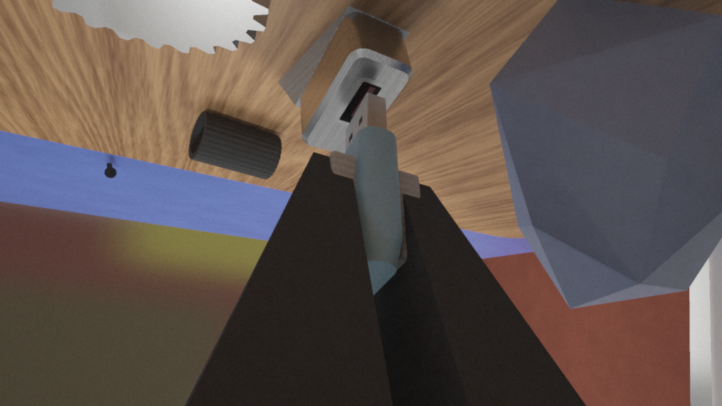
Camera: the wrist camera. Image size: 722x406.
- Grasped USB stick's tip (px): [365, 114]
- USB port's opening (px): [359, 104]
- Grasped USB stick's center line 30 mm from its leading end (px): [366, 225]
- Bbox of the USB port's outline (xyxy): [338, 80, 382, 124]
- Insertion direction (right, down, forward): [-0.11, -0.80, 0.59]
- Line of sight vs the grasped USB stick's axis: 41 degrees
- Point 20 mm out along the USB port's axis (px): [370, 170]
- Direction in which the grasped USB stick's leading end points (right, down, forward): [0.00, -0.79, 0.62]
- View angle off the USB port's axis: 42 degrees
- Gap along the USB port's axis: 4.3 mm
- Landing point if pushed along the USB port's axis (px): [363, 101]
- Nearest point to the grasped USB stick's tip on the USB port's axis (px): [361, 117]

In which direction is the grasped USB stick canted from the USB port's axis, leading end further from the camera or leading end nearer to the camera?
Further

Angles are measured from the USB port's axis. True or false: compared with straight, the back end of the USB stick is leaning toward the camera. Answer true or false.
true

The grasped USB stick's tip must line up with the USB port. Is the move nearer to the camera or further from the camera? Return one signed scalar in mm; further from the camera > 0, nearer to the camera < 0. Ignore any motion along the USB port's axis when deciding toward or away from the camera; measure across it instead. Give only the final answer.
0.6

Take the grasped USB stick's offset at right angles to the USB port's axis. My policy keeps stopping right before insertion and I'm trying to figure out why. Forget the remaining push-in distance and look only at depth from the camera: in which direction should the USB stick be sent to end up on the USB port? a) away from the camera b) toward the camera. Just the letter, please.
a

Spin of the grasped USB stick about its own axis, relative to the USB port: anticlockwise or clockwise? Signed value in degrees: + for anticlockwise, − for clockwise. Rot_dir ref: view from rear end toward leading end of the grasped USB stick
4

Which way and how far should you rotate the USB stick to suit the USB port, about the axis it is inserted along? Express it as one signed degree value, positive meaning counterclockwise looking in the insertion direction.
-4°

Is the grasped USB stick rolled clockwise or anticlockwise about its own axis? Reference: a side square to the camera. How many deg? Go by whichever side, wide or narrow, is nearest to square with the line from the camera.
Clockwise, 25 degrees
